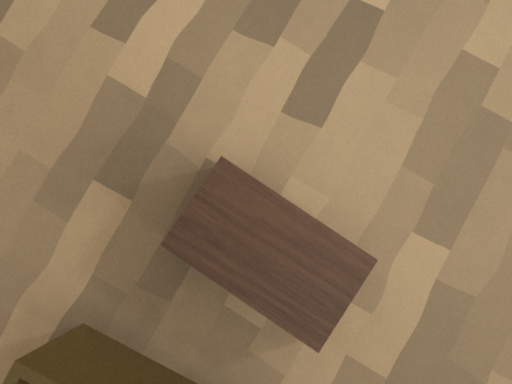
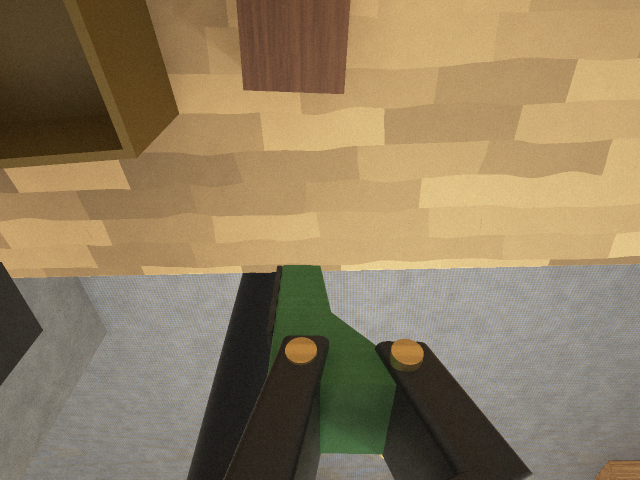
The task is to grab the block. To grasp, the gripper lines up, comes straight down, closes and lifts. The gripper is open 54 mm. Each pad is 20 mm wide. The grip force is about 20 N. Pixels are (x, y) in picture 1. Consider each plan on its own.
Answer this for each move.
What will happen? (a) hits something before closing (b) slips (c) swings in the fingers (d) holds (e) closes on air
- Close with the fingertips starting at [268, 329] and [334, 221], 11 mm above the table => d
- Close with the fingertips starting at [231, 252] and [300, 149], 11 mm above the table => a
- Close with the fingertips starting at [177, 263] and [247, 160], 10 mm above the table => d
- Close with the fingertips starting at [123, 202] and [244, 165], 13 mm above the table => a
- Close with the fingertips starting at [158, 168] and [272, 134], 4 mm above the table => b
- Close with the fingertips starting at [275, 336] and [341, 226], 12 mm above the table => d
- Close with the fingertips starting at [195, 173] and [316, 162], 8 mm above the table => b
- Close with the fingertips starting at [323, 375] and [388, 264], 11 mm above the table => a
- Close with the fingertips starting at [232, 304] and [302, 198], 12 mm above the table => d
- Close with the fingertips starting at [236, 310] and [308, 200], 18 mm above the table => d
